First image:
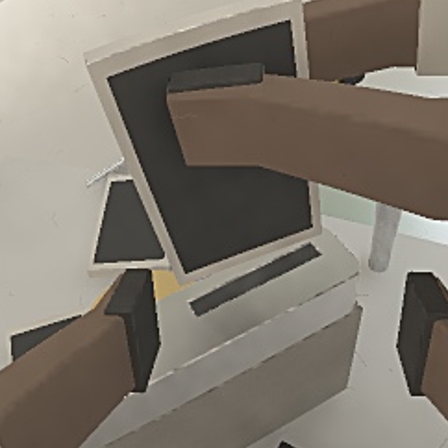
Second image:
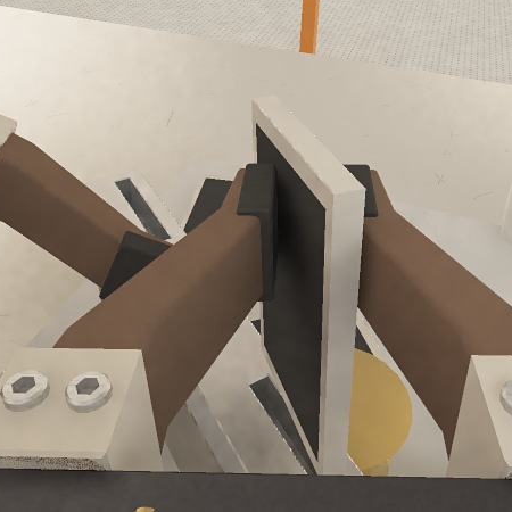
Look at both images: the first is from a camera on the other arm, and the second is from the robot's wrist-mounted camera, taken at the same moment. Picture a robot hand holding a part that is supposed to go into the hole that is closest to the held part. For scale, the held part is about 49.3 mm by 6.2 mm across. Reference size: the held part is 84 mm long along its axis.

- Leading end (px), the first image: (248, 253)
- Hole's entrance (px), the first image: (256, 276)
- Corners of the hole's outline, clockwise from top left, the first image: (188, 301), (310, 241), (321, 253), (197, 315)
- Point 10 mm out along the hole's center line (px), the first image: (255, 257)
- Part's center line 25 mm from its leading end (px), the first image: (235, 200)
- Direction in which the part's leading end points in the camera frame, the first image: [0.12, 0.54, 0.83]
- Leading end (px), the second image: (298, 407)
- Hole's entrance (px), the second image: (300, 441)
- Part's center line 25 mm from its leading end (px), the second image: (298, 341)
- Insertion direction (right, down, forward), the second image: [-0.06, 0.80, 0.59]
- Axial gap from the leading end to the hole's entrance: 0.0138 m
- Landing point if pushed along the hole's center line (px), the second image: (295, 434)
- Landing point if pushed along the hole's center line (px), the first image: (250, 279)
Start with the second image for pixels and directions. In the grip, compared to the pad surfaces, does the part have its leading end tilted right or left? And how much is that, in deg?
0°
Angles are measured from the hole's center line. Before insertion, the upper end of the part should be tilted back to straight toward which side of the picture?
Right
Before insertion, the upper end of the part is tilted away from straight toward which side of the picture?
Left
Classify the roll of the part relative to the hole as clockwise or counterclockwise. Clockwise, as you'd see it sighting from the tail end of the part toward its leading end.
Clockwise
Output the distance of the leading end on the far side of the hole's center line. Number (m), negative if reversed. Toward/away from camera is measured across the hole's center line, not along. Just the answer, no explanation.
0.0019
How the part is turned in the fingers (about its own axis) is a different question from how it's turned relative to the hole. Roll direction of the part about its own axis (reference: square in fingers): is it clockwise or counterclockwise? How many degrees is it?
22° counterclockwise
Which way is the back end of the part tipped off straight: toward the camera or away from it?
The back end is tipped away from the camera.
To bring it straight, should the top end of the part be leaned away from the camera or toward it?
Lean it 5 degrees toward the camera.
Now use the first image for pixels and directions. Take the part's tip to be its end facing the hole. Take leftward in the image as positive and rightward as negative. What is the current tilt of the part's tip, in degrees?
-6°
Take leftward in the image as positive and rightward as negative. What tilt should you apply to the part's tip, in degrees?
6°
